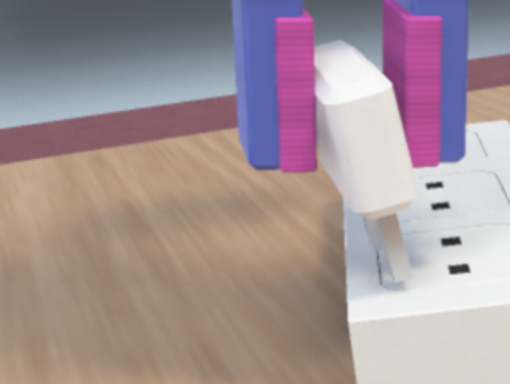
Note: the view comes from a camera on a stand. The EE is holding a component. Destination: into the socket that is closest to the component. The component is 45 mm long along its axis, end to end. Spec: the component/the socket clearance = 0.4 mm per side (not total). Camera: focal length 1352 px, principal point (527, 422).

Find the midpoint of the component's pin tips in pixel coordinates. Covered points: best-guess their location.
(390, 261)
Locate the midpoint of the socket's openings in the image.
(455, 254)
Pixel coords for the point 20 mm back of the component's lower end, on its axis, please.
(368, 177)
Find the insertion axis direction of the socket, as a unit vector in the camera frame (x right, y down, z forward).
[0.08, 0.91, 0.41]
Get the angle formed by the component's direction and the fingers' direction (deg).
14.2
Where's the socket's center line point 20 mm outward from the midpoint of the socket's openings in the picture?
(446, 169)
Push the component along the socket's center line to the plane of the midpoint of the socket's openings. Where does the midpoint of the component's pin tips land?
(392, 274)
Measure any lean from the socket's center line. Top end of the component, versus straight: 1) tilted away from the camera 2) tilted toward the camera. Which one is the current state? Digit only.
2
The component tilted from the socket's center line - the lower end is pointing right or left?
Right
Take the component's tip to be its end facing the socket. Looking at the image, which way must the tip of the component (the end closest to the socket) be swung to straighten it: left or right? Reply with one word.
left
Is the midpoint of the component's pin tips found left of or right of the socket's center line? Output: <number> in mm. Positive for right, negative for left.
-14.7
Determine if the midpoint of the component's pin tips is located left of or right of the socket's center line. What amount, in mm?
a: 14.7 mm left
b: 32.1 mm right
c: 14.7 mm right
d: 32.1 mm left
a
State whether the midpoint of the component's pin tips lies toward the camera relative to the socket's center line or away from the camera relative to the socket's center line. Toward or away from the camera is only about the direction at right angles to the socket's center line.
Toward
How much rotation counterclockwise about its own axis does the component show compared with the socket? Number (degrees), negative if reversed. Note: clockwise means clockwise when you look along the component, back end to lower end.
+9.4
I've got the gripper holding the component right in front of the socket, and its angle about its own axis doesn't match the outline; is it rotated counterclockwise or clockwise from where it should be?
It's rotated 9.4° counterclockwise from where it should be.
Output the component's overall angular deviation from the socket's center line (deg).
8.8
